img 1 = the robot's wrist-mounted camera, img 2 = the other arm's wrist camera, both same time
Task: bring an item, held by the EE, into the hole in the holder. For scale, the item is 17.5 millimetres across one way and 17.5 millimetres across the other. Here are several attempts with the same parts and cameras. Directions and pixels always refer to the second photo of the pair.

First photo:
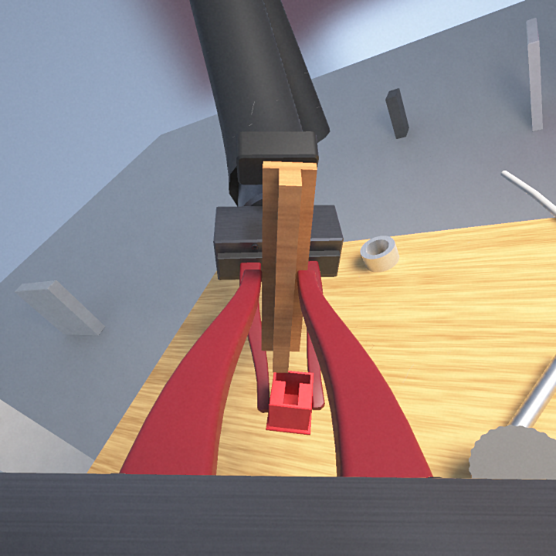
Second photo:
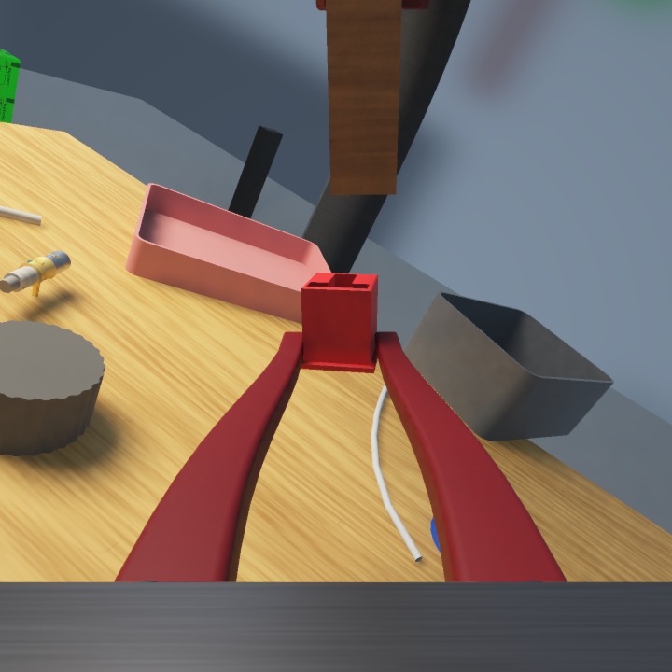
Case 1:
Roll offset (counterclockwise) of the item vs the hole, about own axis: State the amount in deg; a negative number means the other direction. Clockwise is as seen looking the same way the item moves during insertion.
6

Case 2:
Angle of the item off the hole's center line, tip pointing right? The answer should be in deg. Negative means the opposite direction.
1

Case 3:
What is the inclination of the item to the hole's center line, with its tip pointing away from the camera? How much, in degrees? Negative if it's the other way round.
6

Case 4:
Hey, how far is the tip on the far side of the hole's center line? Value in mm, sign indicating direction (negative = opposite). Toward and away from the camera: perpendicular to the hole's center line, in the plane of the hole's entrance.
-0.5

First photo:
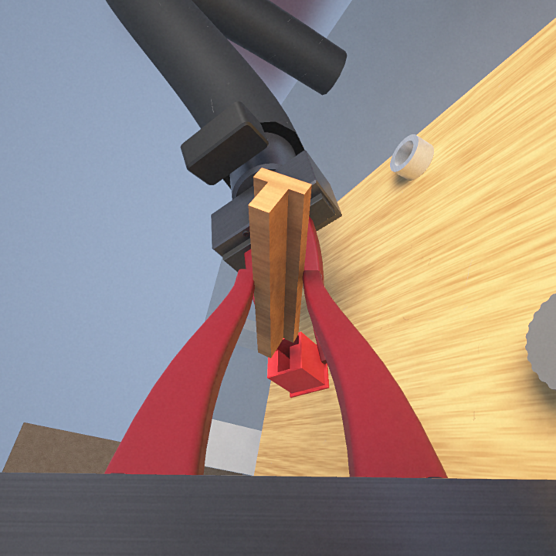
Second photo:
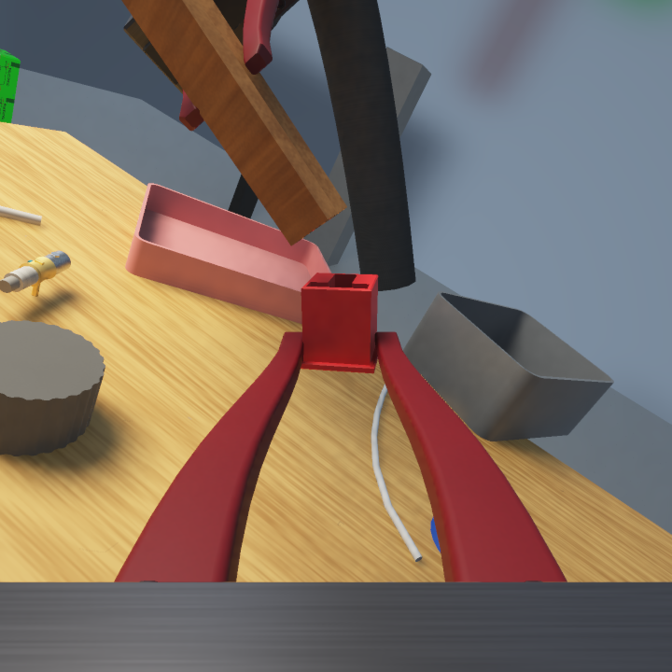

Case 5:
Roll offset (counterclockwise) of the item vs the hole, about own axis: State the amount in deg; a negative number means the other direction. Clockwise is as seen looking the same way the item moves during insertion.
-27

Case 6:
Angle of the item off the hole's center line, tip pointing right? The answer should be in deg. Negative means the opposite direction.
34

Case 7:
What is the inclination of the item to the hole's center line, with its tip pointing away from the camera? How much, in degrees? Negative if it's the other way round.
-7

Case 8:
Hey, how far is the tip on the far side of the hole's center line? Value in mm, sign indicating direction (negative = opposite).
3.1
